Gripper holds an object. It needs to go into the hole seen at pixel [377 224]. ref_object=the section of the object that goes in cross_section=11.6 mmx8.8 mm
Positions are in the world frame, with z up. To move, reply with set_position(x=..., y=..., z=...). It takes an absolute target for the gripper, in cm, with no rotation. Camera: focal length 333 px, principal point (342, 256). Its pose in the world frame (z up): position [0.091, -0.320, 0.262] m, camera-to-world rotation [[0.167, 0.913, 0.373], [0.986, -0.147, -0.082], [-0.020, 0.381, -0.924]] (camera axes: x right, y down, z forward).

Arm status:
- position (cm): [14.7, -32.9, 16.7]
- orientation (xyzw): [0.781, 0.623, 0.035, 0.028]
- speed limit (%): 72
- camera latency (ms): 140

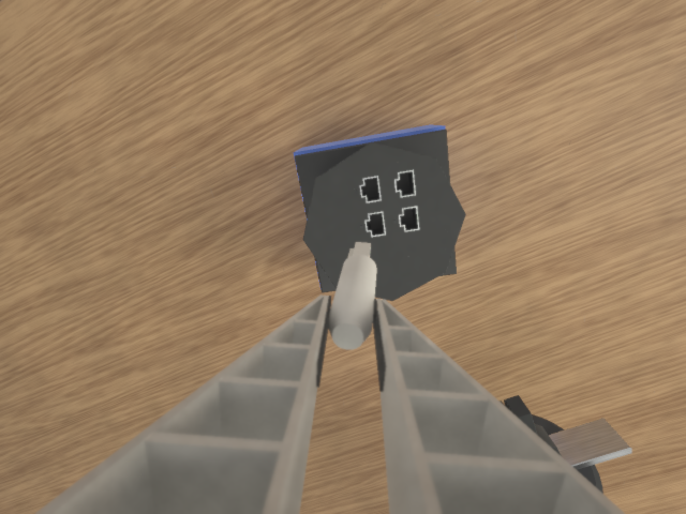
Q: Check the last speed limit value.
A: 72%
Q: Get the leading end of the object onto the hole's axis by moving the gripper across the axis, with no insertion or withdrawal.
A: set_position(x=14.3, y=-32.0, z=16.7)
